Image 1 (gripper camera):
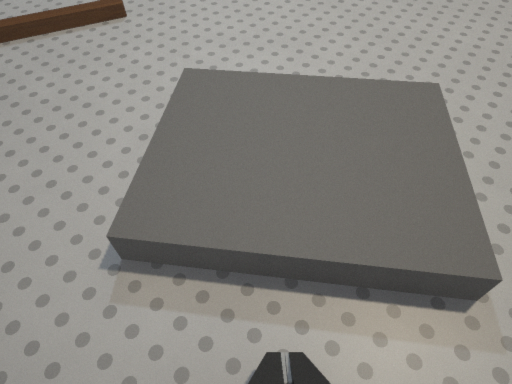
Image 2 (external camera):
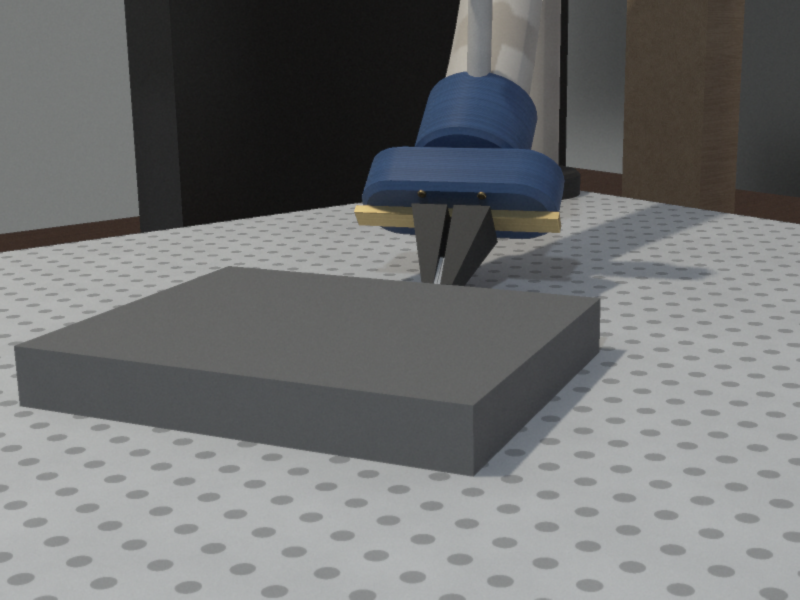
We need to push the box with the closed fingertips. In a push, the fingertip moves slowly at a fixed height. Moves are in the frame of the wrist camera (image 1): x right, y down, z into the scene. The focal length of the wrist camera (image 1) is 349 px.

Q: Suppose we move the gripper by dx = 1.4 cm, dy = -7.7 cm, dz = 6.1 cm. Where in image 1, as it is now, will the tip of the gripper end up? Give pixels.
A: (298, 196)

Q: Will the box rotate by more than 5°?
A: No.

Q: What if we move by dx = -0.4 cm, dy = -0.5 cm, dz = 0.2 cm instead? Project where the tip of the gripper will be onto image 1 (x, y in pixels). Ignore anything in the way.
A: (275, 349)

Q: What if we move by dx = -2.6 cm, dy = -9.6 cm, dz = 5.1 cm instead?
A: (235, 164)
